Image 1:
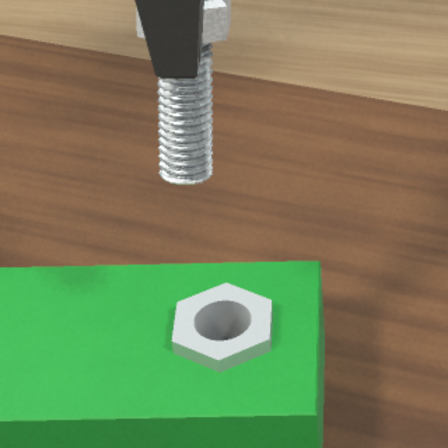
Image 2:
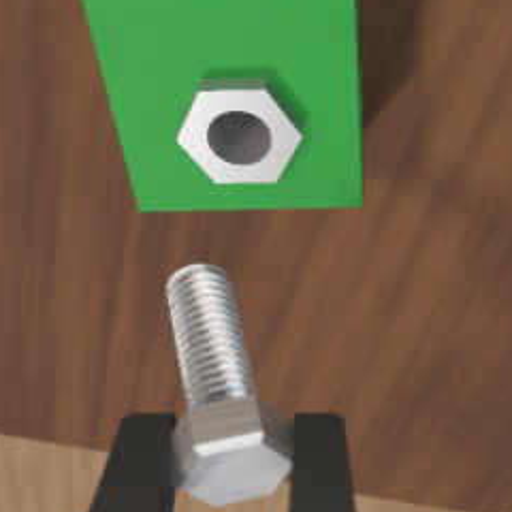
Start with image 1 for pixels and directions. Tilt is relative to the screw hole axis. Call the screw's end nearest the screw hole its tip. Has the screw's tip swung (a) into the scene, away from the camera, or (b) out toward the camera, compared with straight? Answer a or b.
b
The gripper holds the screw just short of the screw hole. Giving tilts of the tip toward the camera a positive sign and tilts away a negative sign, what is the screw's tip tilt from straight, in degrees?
+13°
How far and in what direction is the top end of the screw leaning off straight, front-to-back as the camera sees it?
13° away from the camera
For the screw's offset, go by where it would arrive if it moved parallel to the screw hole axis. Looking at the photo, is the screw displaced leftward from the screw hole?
Yes
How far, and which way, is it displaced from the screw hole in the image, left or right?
2.8 mm left
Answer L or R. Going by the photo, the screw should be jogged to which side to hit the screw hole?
R
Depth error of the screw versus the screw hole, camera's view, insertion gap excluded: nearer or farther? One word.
nearer
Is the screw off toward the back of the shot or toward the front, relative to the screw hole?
Toward the front
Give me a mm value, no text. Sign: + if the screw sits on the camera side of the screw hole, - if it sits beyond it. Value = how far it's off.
2.0
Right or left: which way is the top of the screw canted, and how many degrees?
Right, 6 degrees
